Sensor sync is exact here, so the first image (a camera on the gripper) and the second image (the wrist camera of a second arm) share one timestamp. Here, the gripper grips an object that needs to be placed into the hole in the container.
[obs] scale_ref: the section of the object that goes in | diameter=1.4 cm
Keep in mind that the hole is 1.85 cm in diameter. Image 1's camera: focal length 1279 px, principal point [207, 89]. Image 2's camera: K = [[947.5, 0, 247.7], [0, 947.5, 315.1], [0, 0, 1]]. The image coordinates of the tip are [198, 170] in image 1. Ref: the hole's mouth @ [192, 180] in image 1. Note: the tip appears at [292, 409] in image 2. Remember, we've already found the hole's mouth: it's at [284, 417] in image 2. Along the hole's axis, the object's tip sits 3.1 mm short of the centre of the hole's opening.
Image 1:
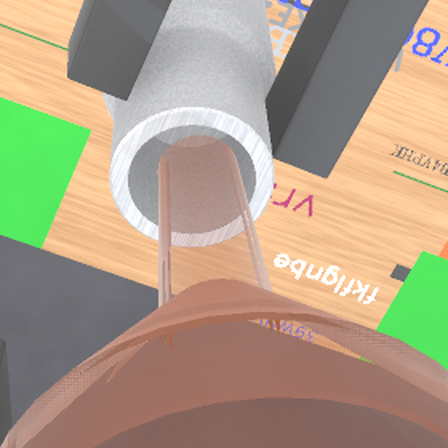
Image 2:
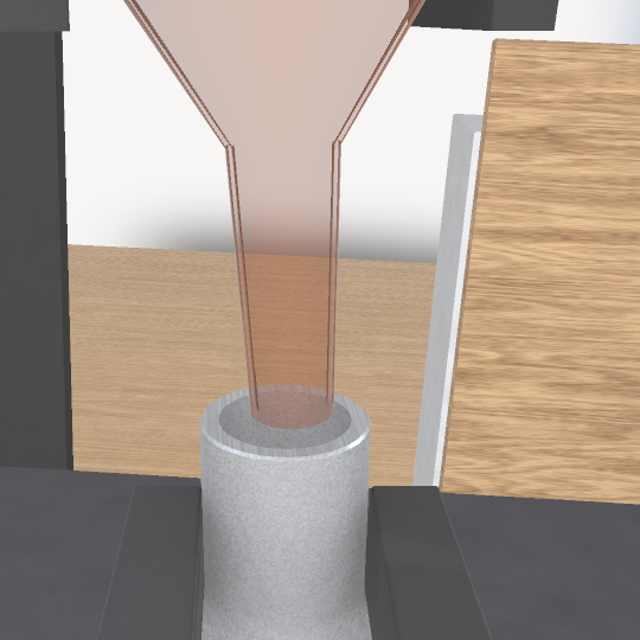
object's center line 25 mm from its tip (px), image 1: [212, 274]
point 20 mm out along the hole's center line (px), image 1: [194, 263]
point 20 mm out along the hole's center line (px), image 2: [285, 280]
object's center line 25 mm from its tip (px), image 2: [285, 230]
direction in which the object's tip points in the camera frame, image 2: [0.05, 0.93, 0.37]
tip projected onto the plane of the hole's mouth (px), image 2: [291, 429]
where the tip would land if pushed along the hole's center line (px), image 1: [197, 158]

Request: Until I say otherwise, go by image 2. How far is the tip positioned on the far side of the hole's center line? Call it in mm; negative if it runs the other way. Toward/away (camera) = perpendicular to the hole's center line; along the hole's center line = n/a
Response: -4

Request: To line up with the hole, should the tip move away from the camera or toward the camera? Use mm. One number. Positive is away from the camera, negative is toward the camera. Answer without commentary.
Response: 4

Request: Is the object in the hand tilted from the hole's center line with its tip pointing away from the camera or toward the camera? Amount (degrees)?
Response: 2 degrees away

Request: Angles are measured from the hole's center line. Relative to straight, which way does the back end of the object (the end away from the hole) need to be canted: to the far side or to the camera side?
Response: Far side

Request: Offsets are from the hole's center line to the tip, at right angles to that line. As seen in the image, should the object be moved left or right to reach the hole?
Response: Left

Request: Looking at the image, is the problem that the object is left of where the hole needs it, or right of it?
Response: It's right of it.

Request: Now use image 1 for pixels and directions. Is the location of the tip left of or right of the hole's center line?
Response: right

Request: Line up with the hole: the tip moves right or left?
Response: left
